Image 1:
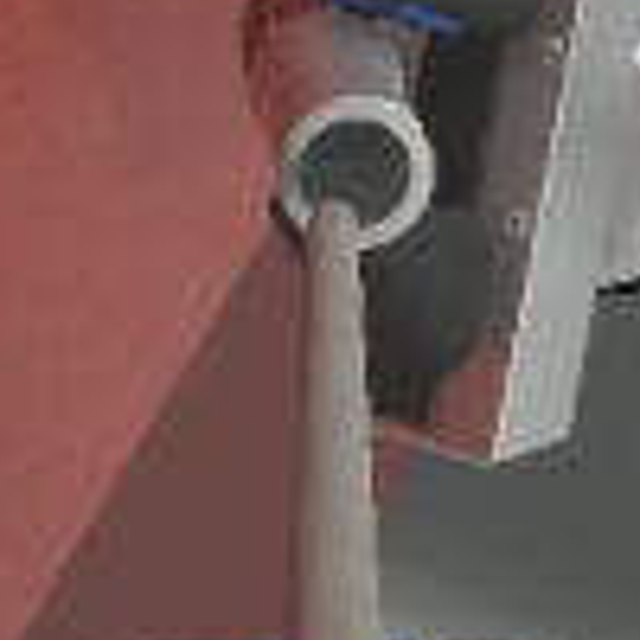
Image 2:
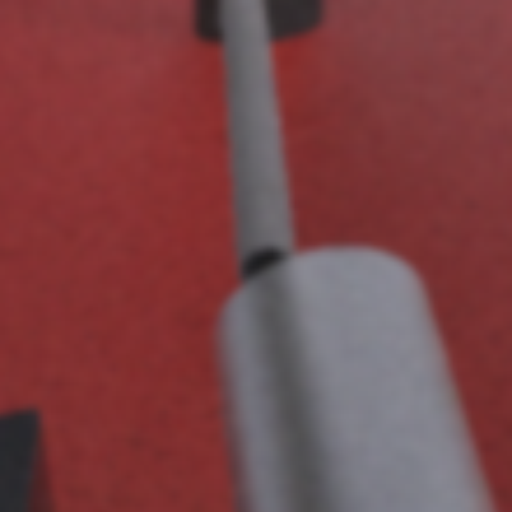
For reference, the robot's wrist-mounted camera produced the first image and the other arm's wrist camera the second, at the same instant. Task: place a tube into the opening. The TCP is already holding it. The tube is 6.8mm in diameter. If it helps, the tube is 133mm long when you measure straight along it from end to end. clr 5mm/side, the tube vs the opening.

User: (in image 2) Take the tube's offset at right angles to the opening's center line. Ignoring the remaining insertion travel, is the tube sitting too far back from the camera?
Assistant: Yes.
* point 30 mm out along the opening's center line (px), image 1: (382, 252)
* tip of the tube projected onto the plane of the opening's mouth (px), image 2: (282, 351)
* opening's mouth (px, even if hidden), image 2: (320, 321)
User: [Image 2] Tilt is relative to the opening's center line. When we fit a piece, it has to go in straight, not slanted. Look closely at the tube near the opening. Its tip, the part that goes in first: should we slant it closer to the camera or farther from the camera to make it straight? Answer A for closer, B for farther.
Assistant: B
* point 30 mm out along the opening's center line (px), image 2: (278, 129)
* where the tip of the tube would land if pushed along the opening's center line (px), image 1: (324, 197)
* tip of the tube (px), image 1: (332, 225)
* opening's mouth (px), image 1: (355, 173)
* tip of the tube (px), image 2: (267, 270)
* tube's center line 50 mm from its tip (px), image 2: (245, 39)
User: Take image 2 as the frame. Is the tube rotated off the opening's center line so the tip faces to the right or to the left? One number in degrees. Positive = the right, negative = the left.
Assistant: -3.4
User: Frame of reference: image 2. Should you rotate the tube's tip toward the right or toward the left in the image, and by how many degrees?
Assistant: Toward the right, 3.4°
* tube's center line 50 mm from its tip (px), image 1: (332, 351)
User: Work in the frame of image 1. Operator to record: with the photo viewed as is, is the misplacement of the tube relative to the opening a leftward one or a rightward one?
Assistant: Leftward
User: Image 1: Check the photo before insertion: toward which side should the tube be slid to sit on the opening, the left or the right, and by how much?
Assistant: The right, 5.3 mm
